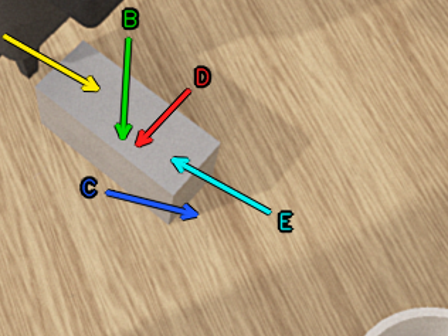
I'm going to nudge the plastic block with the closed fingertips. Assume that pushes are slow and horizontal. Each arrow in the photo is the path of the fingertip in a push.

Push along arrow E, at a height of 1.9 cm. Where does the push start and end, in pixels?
From (268, 212) to (174, 160)

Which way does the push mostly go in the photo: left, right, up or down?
left

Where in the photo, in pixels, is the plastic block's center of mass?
(125, 132)

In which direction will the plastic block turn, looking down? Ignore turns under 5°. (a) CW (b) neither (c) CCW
b
